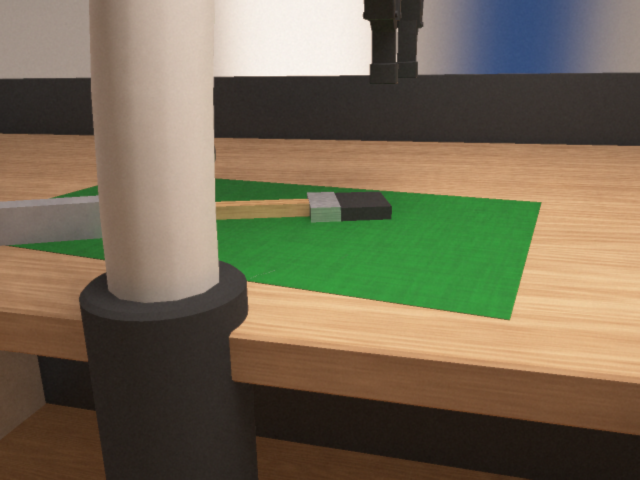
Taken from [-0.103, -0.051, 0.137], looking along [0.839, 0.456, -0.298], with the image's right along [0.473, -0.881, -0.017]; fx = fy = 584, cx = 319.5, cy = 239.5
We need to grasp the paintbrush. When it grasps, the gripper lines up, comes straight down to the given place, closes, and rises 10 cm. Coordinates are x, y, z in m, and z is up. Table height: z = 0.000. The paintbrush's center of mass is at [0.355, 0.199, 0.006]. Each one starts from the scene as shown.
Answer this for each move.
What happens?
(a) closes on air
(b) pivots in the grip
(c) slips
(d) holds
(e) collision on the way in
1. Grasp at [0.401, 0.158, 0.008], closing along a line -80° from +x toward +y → e
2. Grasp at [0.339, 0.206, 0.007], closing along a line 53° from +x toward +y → d
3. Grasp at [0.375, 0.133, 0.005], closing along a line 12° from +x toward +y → c
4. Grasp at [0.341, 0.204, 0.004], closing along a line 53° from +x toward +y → d
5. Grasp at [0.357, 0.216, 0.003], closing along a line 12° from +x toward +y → d
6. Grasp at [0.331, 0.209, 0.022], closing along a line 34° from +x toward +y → a
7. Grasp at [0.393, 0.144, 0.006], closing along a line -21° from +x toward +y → e
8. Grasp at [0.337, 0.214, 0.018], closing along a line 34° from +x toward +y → a
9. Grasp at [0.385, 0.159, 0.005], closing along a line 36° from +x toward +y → d
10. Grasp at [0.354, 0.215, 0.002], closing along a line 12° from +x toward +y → d
